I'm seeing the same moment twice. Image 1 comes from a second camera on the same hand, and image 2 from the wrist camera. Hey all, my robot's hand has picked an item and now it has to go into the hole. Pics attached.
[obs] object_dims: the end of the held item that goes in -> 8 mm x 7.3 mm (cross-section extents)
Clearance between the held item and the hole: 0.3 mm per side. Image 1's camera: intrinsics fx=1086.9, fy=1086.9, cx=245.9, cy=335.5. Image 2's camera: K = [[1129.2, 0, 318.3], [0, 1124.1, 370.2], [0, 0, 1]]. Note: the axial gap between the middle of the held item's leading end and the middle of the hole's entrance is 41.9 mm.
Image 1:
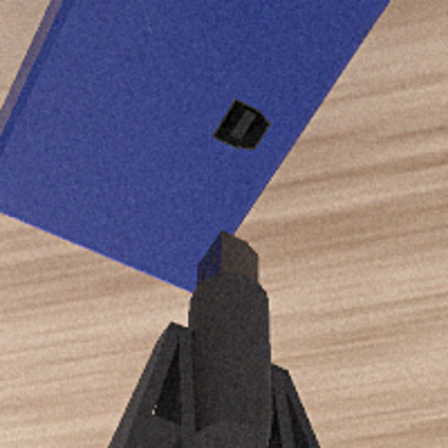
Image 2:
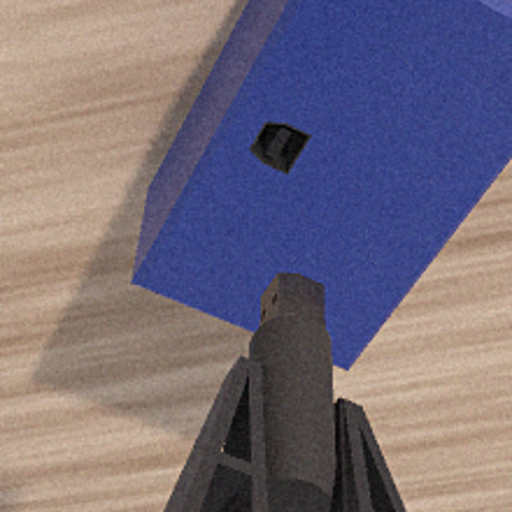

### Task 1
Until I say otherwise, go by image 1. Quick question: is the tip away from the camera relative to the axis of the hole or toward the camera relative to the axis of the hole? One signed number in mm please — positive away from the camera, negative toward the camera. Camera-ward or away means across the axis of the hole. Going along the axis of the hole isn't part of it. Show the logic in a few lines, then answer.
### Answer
Image 1: tip at (229, 256), hole at (243, 127)
Image 2: tip at (290, 292), hole at (278, 145)
Let g be the gap along the axis, d the offset away from image 1's camera, and s the offset to the right in image 1
s ≈ -2.4 mm
In image 1 it looks 20.2 mm out along the axis: 0.5 g + 0.86 d + 0.01 s = 20.2
In image 2 it looks 22.2 mm out along the axis: 0.51 g - 0.86 d + 0.04 s = 22.2
Solving: g = 42.1 mm, d = -1.0 mm
Answer: -1.0
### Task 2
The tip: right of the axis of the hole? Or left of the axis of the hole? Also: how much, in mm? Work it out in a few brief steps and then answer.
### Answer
Tip at (229, 256), hole at (243, 127)
Gap along the axis ≈ 41.9 mm
Pushed straight in, it lands at (230, 123)
Its miss has a component of 12.9 px left
Scale that way ≈ 5.3 px/mm
Offset = 12.9 / 5.3 = 2.4 mm
Answer: left, 2.4 mm
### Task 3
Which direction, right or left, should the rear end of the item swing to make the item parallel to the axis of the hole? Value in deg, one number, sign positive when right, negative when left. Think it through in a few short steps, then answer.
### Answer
Tip at (229, 256)
30 mm back along its center line: (227, 383)
If it were straight, that would be at (228, 386)
The difference has a component of 0.8 px left
At about 7.23 px/mm, that's 0.8 / 7.23 = 0.1 mm
Its rear end leans asin(0.1 / 30) = 0° that way
Answer: 0
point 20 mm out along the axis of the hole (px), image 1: (243, 185)
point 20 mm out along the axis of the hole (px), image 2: (276, 207)
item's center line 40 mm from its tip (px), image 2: (289, 489)
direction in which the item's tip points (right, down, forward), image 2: [-0.01, -0.68, 0.73]
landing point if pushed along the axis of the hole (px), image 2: (292, 150)
